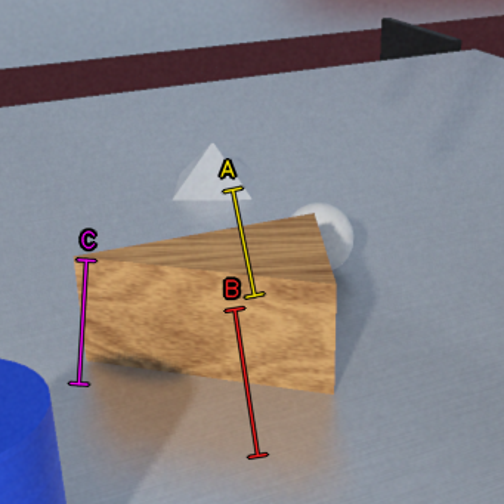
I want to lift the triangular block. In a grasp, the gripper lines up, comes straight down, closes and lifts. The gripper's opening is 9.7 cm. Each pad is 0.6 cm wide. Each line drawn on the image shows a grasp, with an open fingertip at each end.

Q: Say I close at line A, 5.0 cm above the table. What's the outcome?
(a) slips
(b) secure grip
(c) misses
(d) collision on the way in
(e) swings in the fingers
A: c
